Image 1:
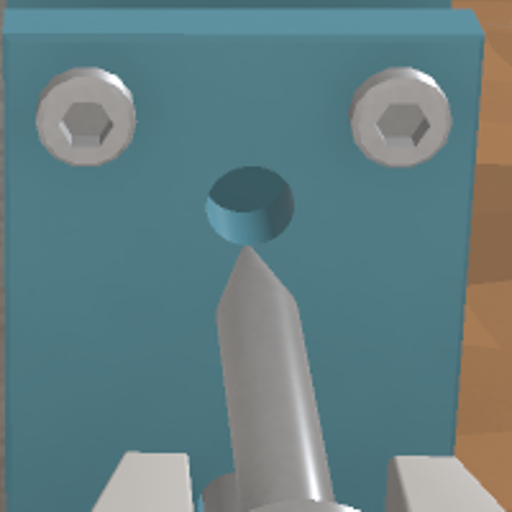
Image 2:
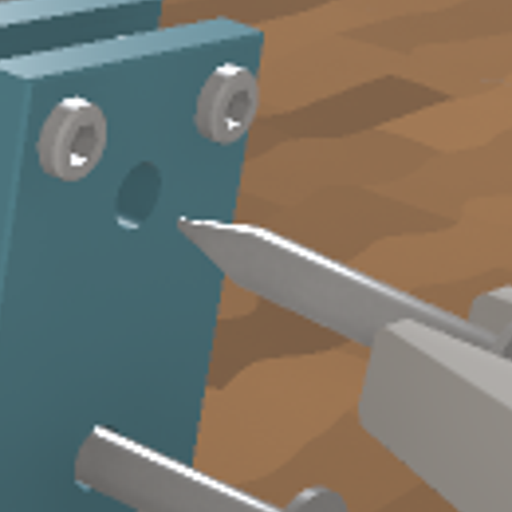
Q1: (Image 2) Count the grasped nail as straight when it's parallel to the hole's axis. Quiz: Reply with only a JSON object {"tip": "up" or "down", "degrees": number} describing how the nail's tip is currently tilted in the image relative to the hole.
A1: {"tip": "up", "degrees": 3}
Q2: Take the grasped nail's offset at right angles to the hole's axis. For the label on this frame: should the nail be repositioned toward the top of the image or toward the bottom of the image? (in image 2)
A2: Top
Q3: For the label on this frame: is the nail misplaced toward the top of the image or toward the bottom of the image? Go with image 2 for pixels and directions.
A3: Bottom
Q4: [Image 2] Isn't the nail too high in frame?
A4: No
